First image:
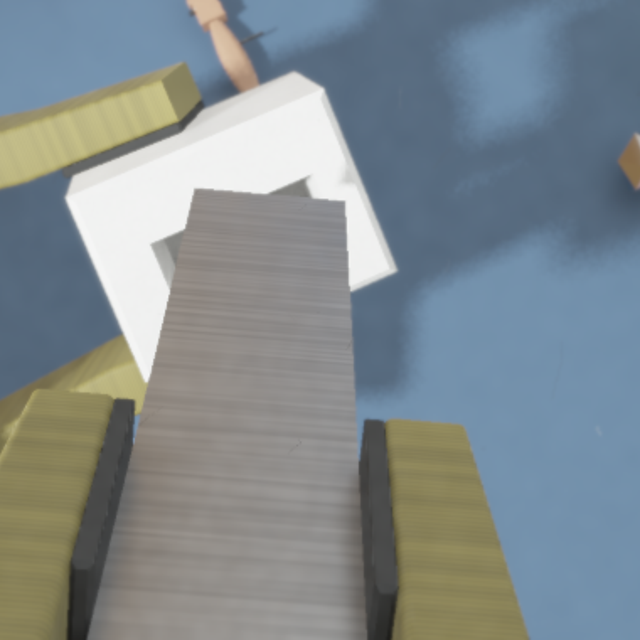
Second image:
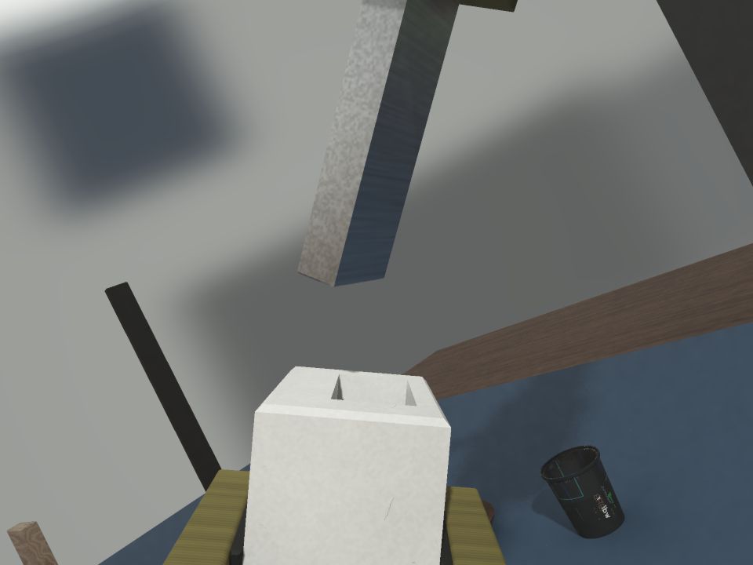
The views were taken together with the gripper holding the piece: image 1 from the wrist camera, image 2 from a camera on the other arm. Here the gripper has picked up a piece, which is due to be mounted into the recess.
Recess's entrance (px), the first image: (250, 252)
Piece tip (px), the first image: (267, 221)
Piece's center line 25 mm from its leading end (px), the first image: (258, 315)
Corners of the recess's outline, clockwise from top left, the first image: (149, 243), (313, 173), (349, 261), (187, 332)
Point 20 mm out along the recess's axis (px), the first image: (263, 284)
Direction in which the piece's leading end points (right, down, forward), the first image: [0.00, -0.28, 0.96]
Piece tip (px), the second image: (343, 276)
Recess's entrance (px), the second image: (373, 388)
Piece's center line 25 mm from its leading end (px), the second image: (376, 148)
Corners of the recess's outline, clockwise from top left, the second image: (339, 373), (407, 379), (417, 406), (330, 399)
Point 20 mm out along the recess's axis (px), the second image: (382, 281)
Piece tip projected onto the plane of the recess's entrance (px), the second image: (334, 381)
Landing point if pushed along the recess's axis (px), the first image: (253, 195)
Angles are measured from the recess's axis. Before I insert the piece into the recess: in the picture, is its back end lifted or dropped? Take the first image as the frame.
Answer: Dropped
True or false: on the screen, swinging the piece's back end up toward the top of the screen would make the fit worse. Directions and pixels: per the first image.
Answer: False
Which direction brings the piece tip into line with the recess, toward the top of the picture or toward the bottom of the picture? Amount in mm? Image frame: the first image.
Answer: Down, 8 mm
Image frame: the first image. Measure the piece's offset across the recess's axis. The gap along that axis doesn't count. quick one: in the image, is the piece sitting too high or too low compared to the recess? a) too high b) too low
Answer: a
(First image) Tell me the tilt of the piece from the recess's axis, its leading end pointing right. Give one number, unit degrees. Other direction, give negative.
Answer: 8
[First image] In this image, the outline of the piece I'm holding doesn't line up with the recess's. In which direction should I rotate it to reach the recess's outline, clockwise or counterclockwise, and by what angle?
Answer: Counterclockwise, 27°.
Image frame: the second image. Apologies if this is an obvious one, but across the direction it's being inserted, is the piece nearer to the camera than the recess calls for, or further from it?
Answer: further
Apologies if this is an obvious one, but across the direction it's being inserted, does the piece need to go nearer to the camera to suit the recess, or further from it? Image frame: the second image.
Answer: nearer
